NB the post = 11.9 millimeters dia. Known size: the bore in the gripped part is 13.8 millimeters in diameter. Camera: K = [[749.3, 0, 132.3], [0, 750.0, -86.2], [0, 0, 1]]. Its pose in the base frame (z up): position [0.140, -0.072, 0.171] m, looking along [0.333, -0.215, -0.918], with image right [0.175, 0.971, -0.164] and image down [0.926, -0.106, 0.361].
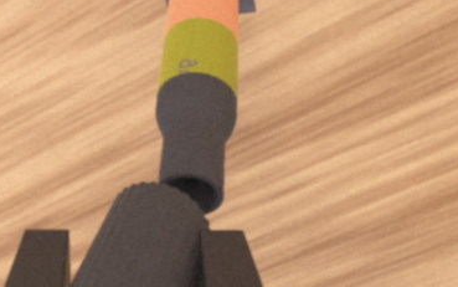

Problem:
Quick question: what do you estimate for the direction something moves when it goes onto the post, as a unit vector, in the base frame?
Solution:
[-0.17, -0.01, -0.98]
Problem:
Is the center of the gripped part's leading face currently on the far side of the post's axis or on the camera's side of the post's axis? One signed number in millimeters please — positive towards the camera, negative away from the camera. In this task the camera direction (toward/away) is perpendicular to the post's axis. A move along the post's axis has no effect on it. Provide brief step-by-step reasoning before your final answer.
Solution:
Leading end at [160, 225], post at [190, 195]
Gap along the axis ≈ 5.7 mm
Pushed straight on, it lands at [163, 197]
Its miss has a component of 5.4 px away from the camera
Scale that way ≈ 3.69 px/mm
Offset = 5.4 / 3.69 = 1.5 mm
Answer: -1.5
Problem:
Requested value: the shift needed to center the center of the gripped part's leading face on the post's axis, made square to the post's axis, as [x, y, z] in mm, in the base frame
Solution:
[-0.4, 4.8, 0.0]
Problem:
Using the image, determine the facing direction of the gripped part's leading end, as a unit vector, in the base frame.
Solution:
[0.04, 0.17, -0.99]
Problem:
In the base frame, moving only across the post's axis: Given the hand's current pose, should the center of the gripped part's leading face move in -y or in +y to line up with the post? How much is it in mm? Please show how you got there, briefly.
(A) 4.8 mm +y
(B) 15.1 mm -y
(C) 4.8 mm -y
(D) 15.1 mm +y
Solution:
Move right ≈ 4.6 mm, along [0.22, 0.97, -0.05]
Move away from the camera ≈ -1.5 mm, along [0.96, -0.23, -0.17]
y: 4.6 × 0.97 + -1.5 × -0.23 = 4.8 mm
Answer: A
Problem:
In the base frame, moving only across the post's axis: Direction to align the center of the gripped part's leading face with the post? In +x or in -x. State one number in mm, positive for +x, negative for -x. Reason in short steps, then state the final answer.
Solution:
Move right ≈ 4.6 mm, along [0.22, 0.97, -0.05]
Move away from the camera ≈ -1.5 mm, along [0.96, -0.23, -0.17]
x: 4.6 × 0.22 + -1.5 × 0.96 = -0.4 mm
Answer: -0.4
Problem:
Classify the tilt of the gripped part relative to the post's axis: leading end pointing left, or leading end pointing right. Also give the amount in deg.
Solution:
Right, 12°
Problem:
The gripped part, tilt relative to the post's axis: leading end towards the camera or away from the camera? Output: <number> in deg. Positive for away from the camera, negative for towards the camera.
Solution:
10
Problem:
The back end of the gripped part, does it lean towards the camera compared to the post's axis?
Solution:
Yes
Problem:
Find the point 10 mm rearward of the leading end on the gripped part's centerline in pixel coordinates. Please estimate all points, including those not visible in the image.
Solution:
[142, 269]
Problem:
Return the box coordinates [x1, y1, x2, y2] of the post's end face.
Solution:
[156, 172, 223, 217]
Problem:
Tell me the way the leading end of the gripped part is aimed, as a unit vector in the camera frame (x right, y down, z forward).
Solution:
[0.33, -0.34, 0.88]
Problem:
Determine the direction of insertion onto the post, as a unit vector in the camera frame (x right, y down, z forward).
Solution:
[0.12, -0.52, 0.85]
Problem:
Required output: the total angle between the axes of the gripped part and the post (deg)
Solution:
16°
